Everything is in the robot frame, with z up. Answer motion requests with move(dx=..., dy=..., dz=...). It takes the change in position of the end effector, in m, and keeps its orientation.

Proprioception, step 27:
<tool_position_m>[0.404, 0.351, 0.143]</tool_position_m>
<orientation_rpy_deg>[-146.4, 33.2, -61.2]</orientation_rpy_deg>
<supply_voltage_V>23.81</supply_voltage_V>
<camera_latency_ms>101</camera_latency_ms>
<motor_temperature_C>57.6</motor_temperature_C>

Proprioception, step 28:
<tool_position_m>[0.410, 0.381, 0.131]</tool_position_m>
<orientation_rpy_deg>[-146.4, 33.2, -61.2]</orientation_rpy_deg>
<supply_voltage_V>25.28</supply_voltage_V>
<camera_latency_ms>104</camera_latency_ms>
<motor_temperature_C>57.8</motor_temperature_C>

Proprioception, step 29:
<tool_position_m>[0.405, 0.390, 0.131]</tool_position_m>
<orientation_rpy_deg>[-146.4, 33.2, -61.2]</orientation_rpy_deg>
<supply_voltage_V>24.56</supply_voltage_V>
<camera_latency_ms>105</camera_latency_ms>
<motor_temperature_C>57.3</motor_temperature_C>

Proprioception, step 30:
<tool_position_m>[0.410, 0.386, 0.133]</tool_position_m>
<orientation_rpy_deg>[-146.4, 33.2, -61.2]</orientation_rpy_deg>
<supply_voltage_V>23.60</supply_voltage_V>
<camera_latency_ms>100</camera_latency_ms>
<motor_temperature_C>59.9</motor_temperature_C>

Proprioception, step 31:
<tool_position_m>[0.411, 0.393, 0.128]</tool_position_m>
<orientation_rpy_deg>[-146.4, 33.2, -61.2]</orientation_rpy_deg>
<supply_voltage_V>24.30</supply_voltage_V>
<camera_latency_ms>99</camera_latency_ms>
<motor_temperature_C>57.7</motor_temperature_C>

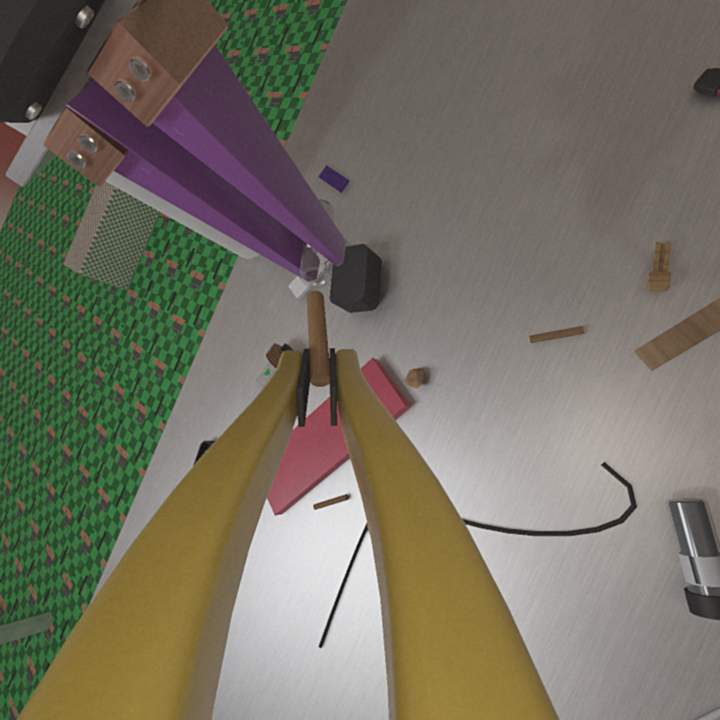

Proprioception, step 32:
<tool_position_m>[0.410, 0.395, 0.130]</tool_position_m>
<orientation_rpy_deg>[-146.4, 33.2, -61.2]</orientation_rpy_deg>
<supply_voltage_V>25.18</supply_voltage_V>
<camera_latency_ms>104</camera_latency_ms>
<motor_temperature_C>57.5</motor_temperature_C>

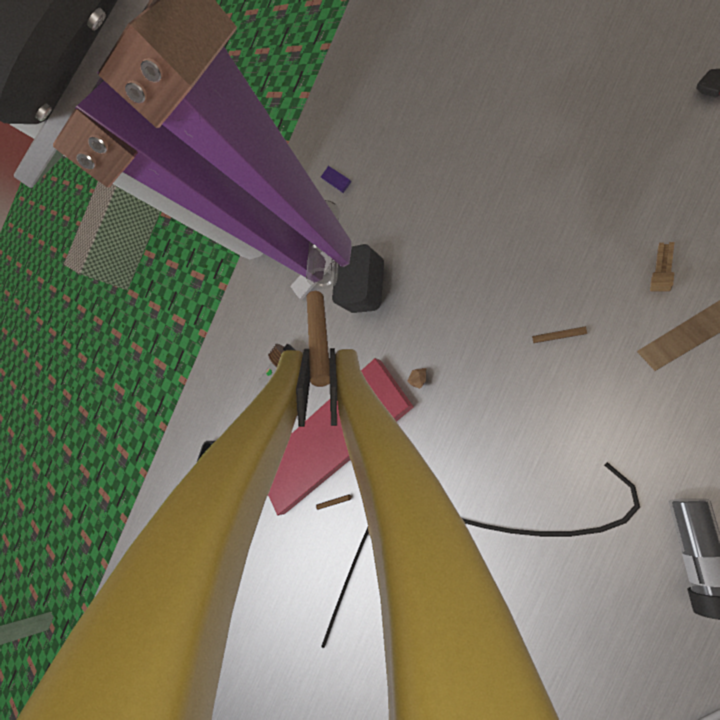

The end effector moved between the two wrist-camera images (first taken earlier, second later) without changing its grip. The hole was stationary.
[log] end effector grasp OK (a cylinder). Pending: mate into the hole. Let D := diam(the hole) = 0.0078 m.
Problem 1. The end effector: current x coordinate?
0.410
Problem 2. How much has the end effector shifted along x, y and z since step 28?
[0.000, 0.014, -0.001]
